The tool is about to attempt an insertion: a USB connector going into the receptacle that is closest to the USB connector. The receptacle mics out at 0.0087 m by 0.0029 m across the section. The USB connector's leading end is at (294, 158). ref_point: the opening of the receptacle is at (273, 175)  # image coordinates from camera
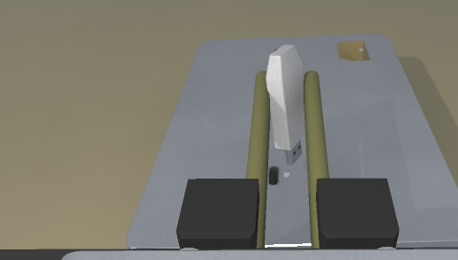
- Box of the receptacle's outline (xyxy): [268, 166, 278, 184]
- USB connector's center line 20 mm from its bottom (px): (288, 101)
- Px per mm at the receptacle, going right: 3.1
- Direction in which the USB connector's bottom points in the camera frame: [0.10, 0.92, 0.38]
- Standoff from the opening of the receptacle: 4.9 mm
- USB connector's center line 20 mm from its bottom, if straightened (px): (292, 105)
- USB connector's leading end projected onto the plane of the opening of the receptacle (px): (295, 170)
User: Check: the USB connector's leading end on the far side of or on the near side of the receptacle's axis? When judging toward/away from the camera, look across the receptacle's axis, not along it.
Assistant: Far side
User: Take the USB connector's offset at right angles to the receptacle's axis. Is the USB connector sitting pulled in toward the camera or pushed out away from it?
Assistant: Pushed out away from the camera, 1.9 mm.
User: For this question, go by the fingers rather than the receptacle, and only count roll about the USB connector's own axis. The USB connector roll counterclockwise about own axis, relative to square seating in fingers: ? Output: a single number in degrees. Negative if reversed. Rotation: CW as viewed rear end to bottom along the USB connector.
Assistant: -25.7
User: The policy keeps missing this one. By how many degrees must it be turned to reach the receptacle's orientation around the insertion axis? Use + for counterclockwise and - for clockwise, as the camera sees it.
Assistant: 25.1°
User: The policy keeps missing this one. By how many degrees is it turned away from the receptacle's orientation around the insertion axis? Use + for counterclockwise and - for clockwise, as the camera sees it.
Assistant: -25.1°
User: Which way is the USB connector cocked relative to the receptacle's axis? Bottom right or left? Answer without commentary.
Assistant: Right
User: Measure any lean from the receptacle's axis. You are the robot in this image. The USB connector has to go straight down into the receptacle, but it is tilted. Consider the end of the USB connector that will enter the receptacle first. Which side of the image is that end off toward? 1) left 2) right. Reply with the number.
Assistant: 2
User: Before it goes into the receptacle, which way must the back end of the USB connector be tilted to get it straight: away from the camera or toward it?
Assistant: The back end must be tilted 7.9° toward the camera.
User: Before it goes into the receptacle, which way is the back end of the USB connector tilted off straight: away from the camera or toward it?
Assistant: The back end is tilted 7.9° away from the camera.
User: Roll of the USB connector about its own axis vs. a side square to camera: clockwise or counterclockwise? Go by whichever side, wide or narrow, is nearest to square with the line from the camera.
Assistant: Clockwise
